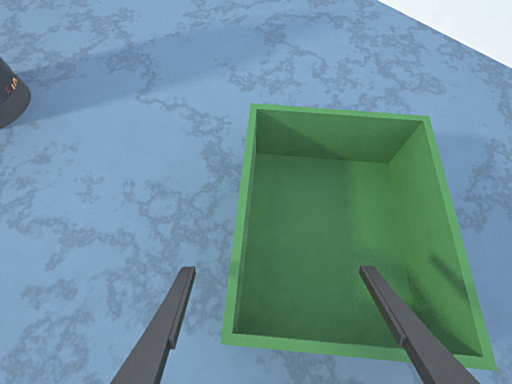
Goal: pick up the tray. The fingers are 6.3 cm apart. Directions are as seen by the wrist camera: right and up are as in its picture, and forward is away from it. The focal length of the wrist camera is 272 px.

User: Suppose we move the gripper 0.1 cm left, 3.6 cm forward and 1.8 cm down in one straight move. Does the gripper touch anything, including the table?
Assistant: Yes.

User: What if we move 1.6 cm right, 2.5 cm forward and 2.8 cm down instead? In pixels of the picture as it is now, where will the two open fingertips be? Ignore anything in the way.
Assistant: [241, 314] and [373, 313]

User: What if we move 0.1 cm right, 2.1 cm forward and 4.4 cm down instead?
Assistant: [207, 352] and [343, 350]

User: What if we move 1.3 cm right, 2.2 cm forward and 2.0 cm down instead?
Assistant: [233, 298] and [367, 297]
